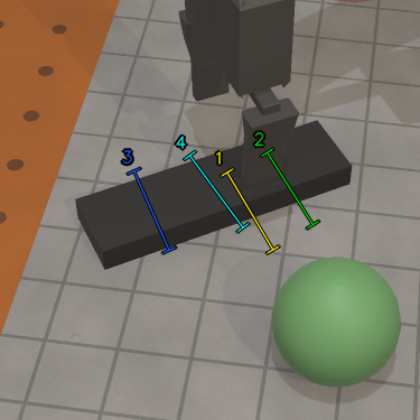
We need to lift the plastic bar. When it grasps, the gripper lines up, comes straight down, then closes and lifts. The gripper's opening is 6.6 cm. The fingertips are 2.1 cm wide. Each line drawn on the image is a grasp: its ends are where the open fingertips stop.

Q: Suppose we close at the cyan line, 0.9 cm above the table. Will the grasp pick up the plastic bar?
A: Yes
